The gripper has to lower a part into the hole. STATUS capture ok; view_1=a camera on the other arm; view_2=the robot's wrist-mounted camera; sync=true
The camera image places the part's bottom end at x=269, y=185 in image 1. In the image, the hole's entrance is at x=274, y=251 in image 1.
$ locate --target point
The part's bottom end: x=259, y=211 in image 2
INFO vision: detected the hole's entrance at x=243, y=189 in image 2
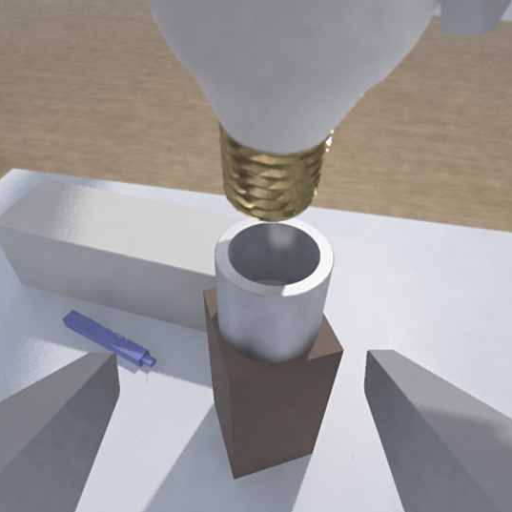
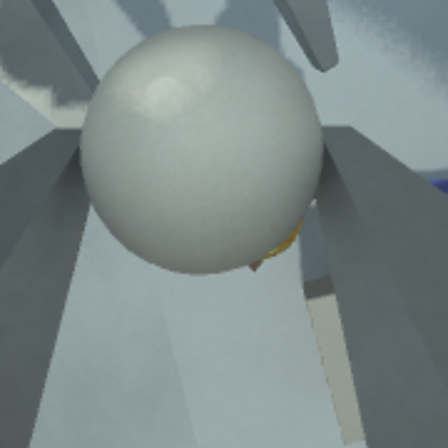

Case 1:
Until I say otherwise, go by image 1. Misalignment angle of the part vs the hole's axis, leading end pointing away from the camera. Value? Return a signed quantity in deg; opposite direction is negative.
17
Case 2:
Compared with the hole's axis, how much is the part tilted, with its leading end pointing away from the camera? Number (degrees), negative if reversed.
17
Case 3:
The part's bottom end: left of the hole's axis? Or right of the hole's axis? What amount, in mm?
left, 2 mm
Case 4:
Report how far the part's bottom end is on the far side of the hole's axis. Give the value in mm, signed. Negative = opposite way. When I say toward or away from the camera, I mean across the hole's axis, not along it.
8
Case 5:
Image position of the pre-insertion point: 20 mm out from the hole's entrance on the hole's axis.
x=278, y=193
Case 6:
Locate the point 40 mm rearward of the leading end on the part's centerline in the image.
x=283, y=47
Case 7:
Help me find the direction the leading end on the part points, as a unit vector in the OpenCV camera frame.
[-0.03, 0.49, 0.87]
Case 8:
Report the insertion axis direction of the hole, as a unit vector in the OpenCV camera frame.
[-0.03, 0.72, 0.69]
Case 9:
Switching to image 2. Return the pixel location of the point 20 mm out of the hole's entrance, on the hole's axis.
x=238, y=189
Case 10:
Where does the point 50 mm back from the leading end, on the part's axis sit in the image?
x=209, y=151
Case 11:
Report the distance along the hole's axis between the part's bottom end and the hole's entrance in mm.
17 mm
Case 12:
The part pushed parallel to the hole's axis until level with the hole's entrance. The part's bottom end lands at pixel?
x=261, y=209
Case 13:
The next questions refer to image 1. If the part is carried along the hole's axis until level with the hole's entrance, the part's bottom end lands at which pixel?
x=267, y=234
